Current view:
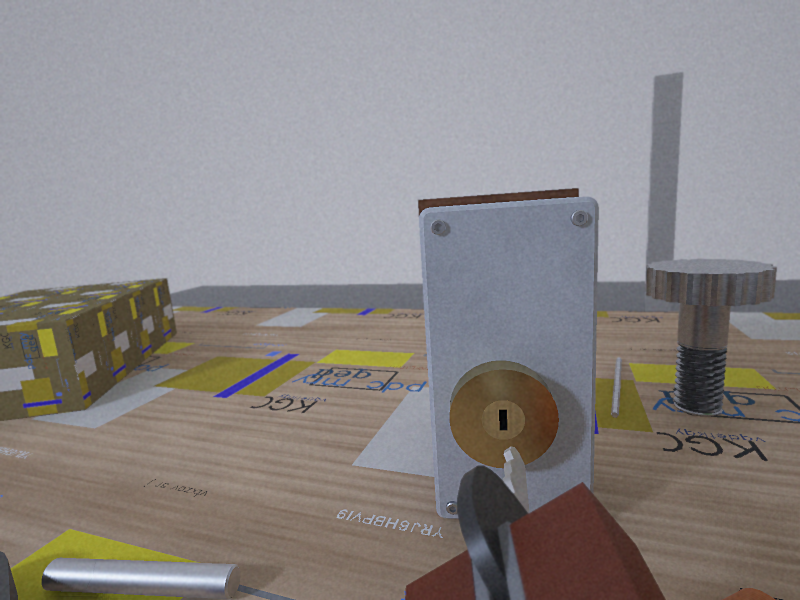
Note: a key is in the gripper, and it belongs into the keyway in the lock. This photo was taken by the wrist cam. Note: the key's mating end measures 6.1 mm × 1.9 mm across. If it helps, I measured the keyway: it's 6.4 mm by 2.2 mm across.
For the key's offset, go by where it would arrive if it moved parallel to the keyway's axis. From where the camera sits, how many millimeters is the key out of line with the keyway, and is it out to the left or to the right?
1.0 mm, to the right
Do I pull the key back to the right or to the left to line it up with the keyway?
left
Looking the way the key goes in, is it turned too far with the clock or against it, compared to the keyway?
Against it
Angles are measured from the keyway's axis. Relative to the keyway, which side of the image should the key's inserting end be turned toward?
Left
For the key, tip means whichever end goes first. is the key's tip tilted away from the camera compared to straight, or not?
yes
